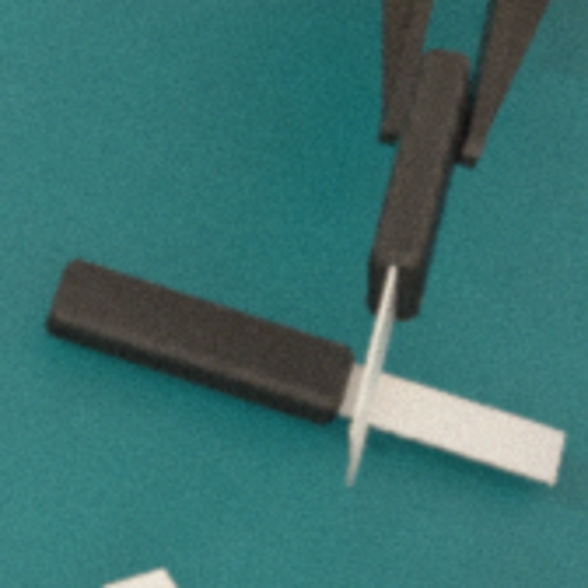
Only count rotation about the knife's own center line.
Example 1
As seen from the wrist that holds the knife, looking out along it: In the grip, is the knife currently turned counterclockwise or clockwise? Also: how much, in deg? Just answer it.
Clockwise, 16°

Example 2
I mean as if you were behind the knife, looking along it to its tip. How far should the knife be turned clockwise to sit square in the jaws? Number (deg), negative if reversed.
-16

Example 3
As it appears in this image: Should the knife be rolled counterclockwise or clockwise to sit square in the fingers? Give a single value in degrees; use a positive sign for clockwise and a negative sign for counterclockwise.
16
